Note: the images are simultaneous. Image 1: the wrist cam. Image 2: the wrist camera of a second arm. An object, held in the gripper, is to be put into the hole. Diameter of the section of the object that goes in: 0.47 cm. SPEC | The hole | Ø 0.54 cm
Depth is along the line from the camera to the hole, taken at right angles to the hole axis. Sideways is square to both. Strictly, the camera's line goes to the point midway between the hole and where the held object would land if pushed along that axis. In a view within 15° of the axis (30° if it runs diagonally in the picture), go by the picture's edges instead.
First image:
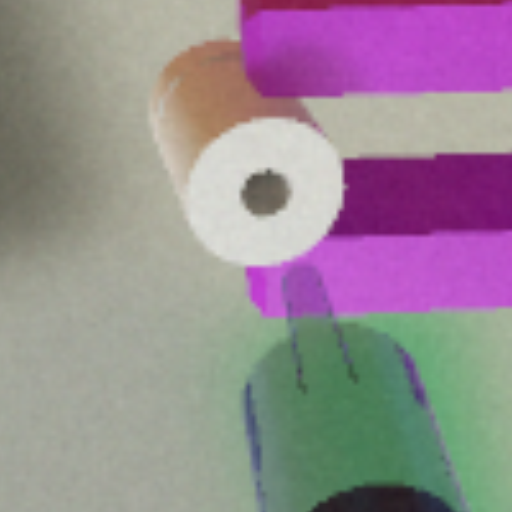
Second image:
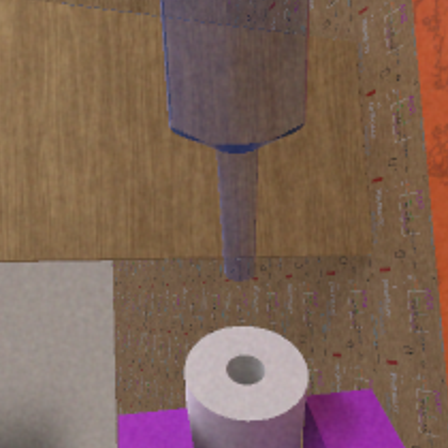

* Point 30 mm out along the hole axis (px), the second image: [251, 184]
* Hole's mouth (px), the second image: [245, 369]
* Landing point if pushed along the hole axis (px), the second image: [237, 367]
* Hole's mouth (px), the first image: [265, 193]
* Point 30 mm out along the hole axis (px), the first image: [345, 341]
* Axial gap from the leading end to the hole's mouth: 16.9 mm
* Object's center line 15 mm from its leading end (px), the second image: [237, 161]
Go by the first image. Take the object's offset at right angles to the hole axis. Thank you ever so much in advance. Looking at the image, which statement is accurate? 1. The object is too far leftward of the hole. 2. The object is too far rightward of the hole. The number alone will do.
1
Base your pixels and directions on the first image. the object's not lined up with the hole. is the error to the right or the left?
to the left
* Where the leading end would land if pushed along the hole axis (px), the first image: [260, 202]
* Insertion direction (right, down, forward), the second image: [0.05, 0.83, 0.56]
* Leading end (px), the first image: [300, 280]
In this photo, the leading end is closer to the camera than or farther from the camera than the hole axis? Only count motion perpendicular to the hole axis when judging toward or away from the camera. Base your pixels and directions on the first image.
Farther
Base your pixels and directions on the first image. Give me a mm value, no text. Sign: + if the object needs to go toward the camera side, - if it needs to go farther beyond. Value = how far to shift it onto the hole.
0.7
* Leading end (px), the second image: [239, 273]
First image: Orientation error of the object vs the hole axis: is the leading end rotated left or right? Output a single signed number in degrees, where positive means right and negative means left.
7
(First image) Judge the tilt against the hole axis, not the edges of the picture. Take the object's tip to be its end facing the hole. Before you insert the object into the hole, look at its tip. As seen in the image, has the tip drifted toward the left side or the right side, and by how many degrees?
The right side, 7 degrees
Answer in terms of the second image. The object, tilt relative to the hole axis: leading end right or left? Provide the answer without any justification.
Right
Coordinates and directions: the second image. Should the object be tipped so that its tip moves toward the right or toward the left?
Its tip should move toward the left.
